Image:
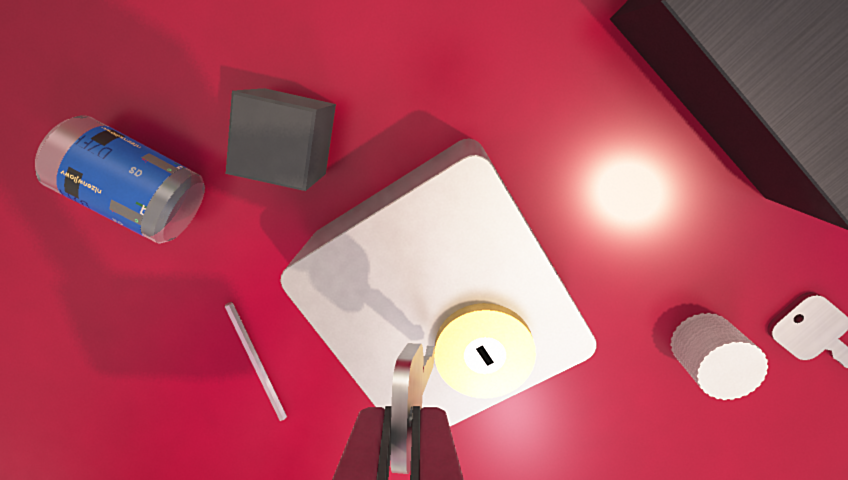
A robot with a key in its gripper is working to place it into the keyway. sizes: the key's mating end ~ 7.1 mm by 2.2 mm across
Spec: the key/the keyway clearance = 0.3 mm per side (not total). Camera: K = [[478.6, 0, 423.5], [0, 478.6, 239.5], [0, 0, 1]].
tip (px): [431, 352]
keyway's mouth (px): [484, 355]
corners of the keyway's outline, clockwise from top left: [474, 348], [482, 344], [494, 362], [487, 366]
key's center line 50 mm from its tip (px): [404, 412]
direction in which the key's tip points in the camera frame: [0.13, -0.02, 0.99]
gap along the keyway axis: 2.6 mm
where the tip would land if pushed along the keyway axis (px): [431, 348]
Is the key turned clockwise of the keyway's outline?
Yes.
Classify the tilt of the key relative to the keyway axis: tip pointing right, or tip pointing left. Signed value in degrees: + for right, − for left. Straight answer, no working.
4
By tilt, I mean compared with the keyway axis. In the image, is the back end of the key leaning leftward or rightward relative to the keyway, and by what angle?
Leftward, 4°
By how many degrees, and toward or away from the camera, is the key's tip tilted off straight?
18 degrees, away from the camera.
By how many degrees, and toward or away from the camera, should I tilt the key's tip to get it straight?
18 degrees, toward the camera.
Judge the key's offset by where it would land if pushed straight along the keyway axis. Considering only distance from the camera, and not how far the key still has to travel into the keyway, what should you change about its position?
Move it farther from the camera
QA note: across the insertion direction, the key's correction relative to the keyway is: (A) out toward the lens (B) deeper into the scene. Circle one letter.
B
